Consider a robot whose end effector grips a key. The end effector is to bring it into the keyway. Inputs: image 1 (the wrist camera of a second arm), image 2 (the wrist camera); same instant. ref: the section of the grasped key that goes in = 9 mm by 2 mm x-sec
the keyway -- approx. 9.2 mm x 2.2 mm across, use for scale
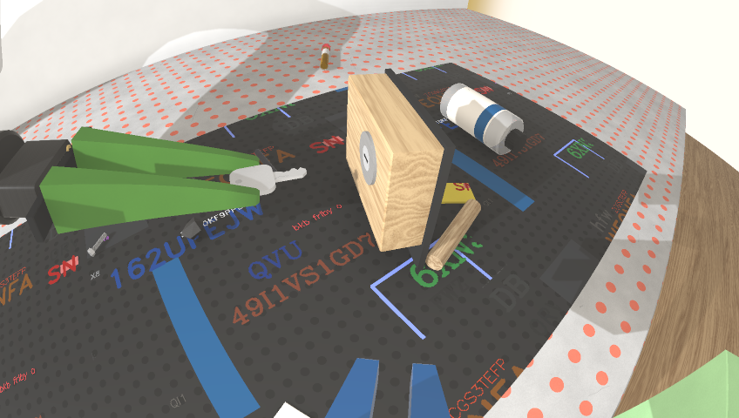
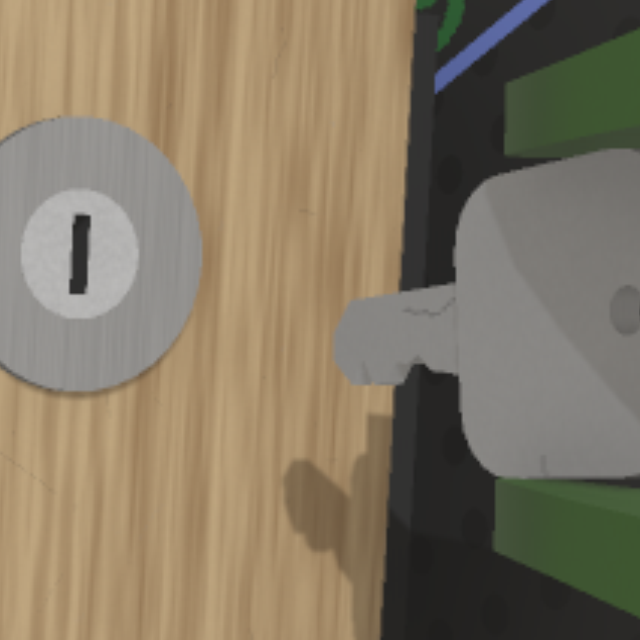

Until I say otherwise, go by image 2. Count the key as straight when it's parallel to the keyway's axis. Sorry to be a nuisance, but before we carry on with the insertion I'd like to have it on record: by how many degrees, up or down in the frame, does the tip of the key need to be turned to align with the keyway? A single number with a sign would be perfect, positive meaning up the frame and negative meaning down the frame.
+6°
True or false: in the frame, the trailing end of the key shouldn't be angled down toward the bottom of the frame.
False
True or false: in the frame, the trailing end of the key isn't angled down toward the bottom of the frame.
True
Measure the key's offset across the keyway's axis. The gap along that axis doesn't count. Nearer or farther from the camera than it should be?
farther
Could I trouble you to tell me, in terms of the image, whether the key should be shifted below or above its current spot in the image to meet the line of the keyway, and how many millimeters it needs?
Above, 9.8 mm
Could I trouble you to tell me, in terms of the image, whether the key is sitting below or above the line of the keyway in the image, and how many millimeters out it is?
Below, 9.8 mm
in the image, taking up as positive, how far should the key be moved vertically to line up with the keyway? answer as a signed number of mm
+9.8 mm
